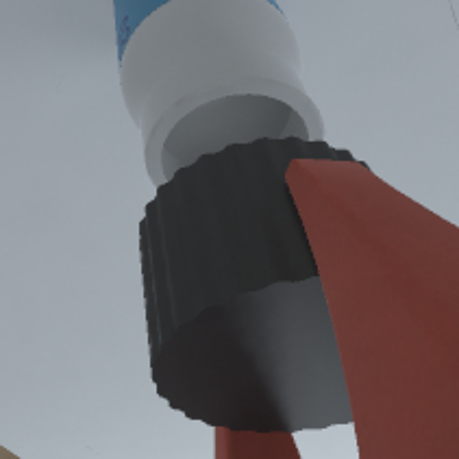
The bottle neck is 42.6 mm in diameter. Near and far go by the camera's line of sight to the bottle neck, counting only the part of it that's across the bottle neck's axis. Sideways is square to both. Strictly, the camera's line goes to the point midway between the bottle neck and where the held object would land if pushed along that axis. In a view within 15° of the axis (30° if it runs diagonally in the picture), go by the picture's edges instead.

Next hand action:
It's lined up and straight, so slide it straight on.
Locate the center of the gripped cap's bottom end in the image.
(257, 229)
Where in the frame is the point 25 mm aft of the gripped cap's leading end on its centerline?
(294, 342)
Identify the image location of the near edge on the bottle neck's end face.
(212, 88)
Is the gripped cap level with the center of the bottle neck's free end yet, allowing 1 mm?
no
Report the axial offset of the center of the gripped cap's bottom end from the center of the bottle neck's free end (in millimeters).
24 mm
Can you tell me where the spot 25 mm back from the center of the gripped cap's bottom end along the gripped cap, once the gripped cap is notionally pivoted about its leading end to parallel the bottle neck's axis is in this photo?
(293, 342)
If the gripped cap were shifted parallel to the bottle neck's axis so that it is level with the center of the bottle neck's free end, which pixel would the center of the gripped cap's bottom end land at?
(233, 153)
